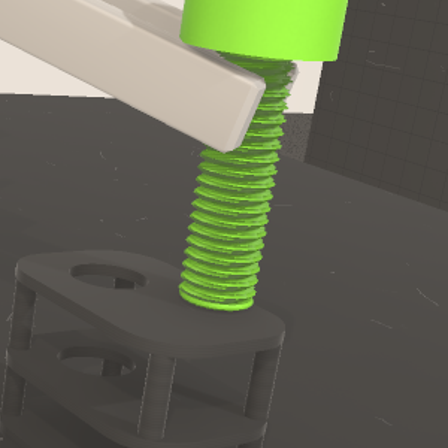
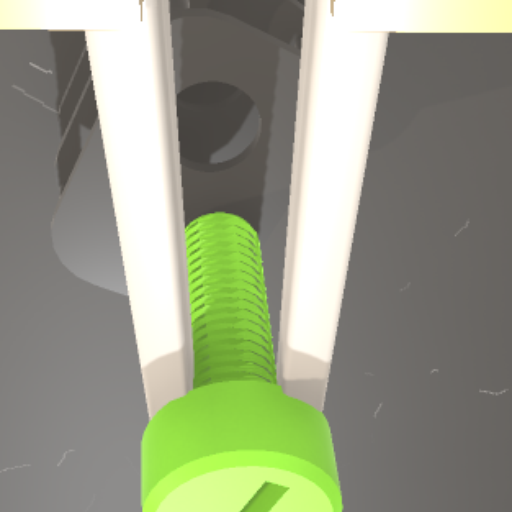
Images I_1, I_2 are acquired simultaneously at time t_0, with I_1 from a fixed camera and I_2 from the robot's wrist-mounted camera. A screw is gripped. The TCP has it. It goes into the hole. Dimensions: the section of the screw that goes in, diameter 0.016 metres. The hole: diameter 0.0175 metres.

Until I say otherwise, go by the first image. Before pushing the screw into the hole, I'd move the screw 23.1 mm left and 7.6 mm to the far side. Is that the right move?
Yes. It's already straight, so go ahead.
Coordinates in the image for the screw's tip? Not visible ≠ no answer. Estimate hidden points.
[215, 298]
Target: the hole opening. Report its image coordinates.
[108, 276]
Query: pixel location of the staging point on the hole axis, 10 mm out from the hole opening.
[114, 231]
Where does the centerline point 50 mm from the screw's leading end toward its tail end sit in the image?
[255, 57]
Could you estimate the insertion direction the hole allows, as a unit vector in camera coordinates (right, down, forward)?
[-0.11, 0.95, 0.30]
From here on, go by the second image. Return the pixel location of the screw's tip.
[218, 244]
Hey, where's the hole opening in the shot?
[211, 128]
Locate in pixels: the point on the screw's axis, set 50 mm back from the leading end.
[235, 440]
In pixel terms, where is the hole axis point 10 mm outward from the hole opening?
[215, 161]
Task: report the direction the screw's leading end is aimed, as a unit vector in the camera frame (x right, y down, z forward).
[-0.07, -0.77, 0.63]
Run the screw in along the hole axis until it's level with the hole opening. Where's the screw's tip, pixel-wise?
[217, 241]
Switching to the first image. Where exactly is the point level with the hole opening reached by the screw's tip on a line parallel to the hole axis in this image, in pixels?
[214, 303]
